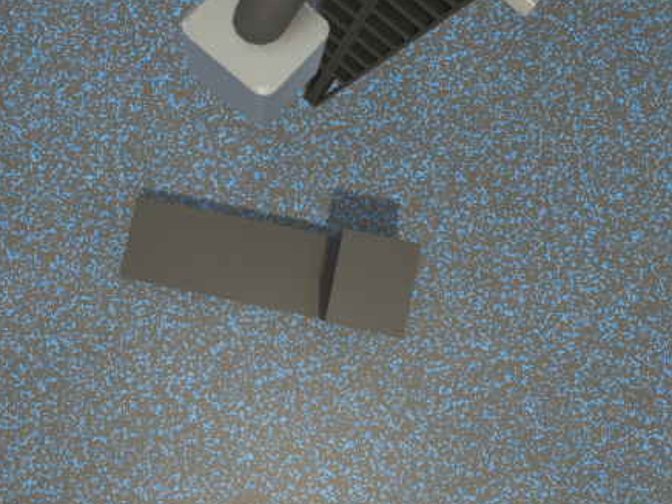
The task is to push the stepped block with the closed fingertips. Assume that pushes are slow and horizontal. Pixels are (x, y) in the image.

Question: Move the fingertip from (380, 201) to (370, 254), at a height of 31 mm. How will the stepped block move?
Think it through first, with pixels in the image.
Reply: In the image, it goes mostly down.
The center of mass is at (302, 272).
The push's line passes right of the center of mass.
Pushing down, right of the center of mass, turns it clockwise.
Answer: It slides, and turns clockwise by about 10° (seen from above).
